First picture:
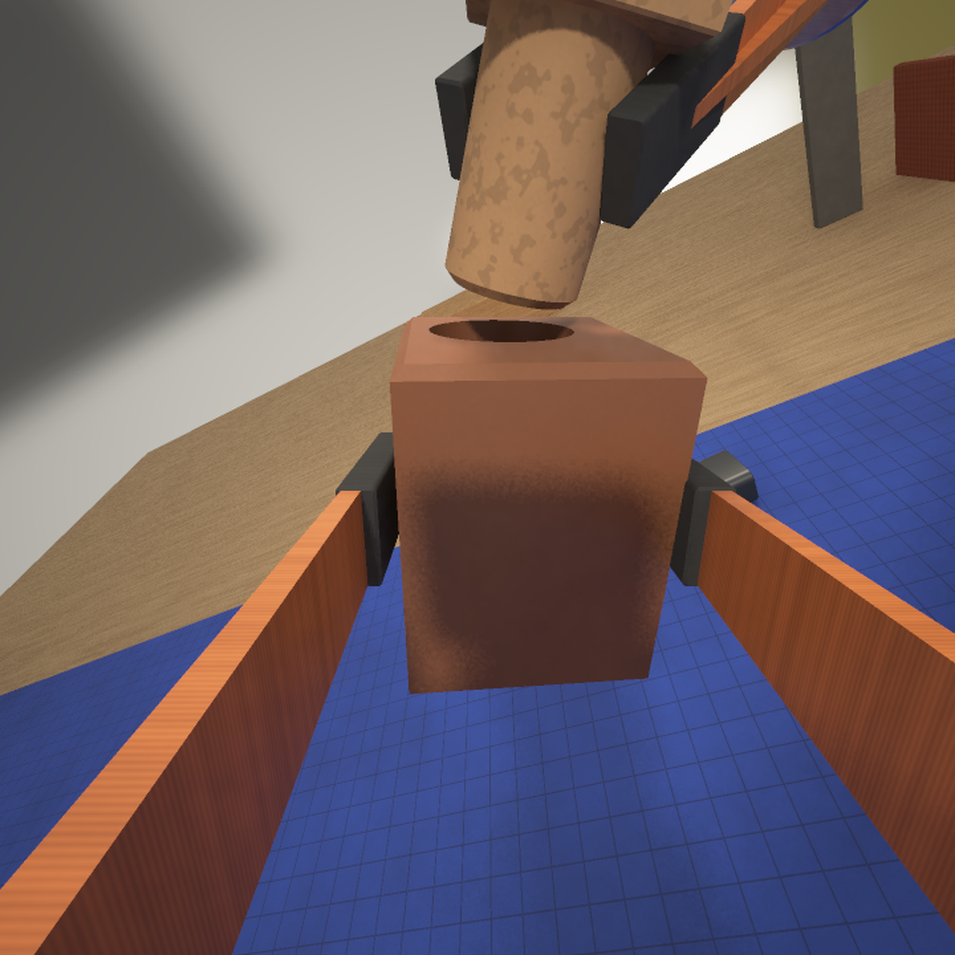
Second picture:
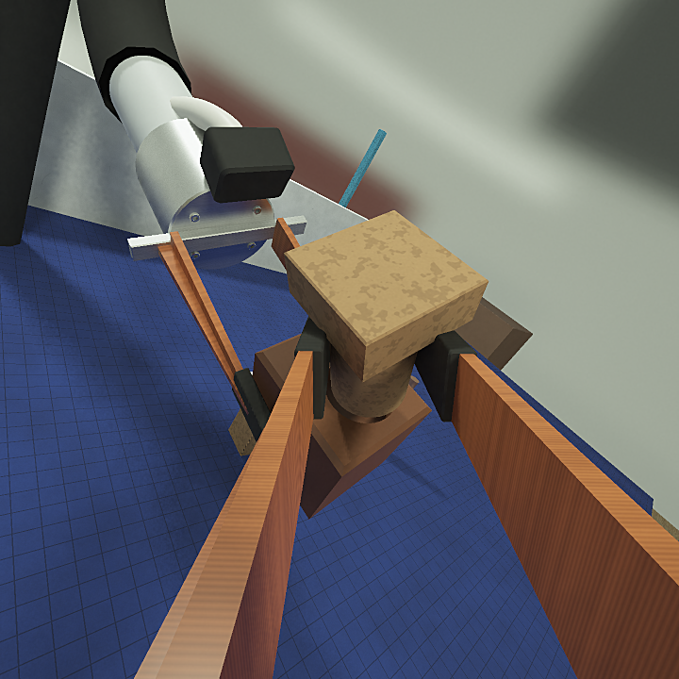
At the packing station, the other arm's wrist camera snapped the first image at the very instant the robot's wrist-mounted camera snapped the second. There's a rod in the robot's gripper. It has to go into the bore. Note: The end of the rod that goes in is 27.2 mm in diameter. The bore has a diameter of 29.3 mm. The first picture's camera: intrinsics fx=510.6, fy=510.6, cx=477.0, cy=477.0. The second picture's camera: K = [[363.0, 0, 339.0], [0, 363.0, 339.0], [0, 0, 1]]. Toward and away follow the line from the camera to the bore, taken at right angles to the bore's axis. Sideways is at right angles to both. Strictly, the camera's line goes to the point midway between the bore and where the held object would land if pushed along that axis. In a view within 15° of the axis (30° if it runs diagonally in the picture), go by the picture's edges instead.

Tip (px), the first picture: [509, 290]
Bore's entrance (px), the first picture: [501, 329]
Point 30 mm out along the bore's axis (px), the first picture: [505, 156]
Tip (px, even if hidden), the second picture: [368, 385]
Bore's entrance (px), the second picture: [361, 388]
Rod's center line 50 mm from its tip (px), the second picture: [380, 283]
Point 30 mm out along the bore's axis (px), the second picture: [388, 340]
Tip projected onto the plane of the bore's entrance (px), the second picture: [362, 395]
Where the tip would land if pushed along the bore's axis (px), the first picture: [508, 327]
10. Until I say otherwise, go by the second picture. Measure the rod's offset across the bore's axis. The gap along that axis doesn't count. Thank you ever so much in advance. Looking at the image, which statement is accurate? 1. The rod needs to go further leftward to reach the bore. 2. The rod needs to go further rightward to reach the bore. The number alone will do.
1
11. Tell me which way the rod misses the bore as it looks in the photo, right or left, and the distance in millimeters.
Right, 2 millimeters
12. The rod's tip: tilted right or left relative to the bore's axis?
Right
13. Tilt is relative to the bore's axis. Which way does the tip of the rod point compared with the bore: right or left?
Right
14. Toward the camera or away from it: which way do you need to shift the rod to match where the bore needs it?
Away
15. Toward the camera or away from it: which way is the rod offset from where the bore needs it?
Toward
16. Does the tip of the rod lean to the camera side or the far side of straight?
It leans to the far side, by 7°.
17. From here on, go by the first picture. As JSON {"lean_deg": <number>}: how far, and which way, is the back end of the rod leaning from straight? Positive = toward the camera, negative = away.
{"lean_deg": 7}
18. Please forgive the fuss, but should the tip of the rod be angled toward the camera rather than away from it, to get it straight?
Yes
